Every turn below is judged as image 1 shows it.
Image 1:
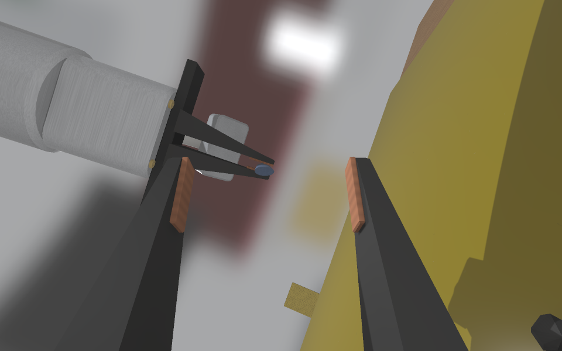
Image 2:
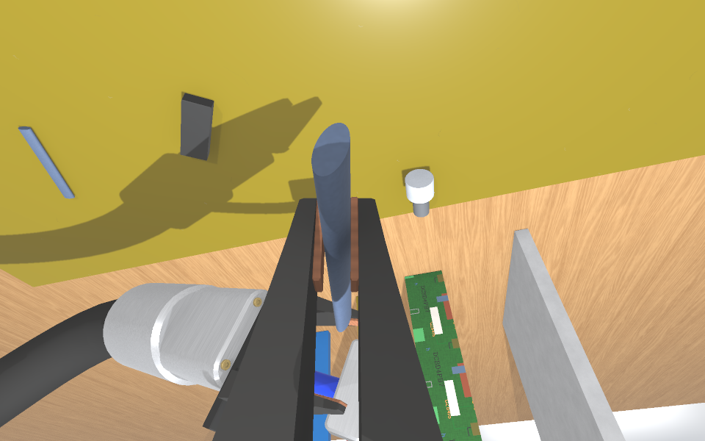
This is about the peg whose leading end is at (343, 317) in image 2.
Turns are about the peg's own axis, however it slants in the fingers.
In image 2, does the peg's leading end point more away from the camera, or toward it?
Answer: away
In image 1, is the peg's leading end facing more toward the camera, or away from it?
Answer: toward
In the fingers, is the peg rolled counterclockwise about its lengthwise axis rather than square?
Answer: yes
